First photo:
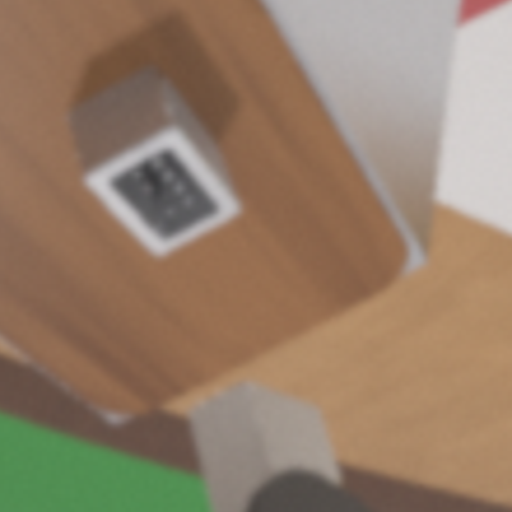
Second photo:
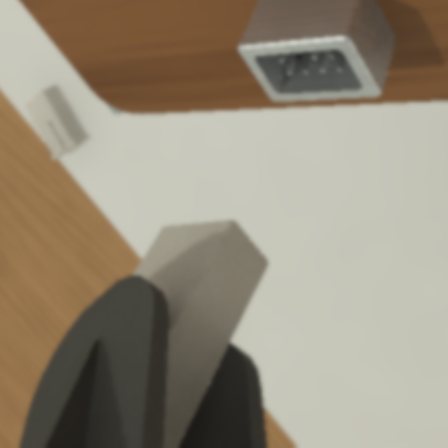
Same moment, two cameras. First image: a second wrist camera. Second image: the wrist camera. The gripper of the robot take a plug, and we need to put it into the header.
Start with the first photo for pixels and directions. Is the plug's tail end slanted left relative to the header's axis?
yes
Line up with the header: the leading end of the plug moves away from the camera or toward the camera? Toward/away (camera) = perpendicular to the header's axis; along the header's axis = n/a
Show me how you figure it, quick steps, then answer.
The first photo: leading end at (255, 408), header at (166, 196)
The second photo: leading end at (214, 243), header at (307, 72)
Let g be the gap along the axis, d the offset away from the first photo's camera, and s the offset to the right in the first photo
s ≈ 1.4 mm
In the first photo it looks 25.8 mm out along the axis: 0.76 g + 0.65 d = 25.8
In the second photo it looks -4.0 mm across the axis (right is positive): -0.92 d + 0.39 s = -4.0
Solving: g = 29.7 mm, d = 4.9 mm
So: toward
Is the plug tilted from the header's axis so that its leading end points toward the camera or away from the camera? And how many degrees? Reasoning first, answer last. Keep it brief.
Leading end at (255, 408)
10 mm back along its center line: (277, 489)
If it were straight, that would be at (284, 483)
The difference has a component of 3.7 px away from the camera
At about 3.77 px/mm, that's 3.7 / 3.77 = 1.0 mm
Its tail end leans asin(1.0 / 10) = 6° that way, so its leading end points toward the camera
So: toward, 6°
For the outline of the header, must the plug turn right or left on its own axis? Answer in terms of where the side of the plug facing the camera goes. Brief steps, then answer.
Across its leading end, its midline runs from (226, 422) to (286, 393)
Matched to the header, that would run from (221, 420) to (290, 395)
So it's rolled about 13° left
So: right
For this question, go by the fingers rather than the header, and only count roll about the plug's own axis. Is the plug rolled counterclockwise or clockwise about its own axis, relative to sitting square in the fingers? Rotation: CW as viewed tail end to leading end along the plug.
clockwise
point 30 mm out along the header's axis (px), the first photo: (236, 393)
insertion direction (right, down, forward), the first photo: [-0.36, -0.62, 0.70]
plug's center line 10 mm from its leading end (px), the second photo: (179, 307)
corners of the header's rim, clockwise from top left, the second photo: (251, 56), (340, 48), (365, 89), (277, 94)
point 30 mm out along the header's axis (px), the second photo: (245, 245)
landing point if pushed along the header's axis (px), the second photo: (279, 75)
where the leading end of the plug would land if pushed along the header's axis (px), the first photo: (184, 216)
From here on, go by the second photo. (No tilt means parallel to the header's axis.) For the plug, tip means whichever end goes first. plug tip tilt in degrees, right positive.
8
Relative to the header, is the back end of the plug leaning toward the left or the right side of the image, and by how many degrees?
Toward the left side, 8 degrees
